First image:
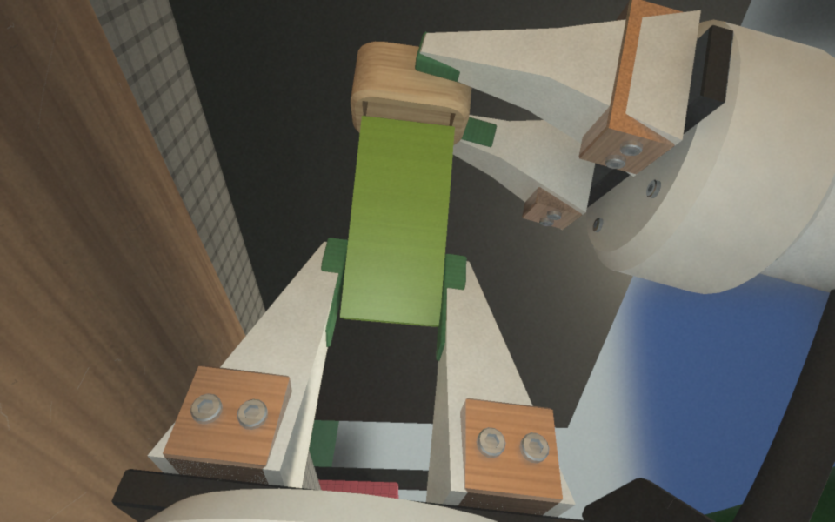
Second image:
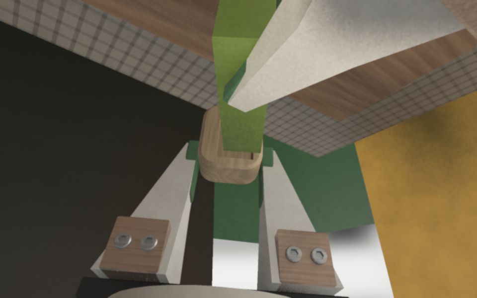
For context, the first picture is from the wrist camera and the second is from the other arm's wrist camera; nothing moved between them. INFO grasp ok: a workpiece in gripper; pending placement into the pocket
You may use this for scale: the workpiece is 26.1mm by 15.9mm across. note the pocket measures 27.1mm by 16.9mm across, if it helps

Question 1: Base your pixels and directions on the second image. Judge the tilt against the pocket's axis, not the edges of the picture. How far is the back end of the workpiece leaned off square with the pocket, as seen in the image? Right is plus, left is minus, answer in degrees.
-4°
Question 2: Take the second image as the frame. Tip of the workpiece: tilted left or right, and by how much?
Right by 4°
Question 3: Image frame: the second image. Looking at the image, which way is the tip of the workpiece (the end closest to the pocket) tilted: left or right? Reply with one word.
right
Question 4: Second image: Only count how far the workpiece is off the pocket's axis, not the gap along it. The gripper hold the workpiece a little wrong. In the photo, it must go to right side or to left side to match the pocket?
Left side
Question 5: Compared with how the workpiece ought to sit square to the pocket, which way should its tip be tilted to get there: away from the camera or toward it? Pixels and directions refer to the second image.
Toward it
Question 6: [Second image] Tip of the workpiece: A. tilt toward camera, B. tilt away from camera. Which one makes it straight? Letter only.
A
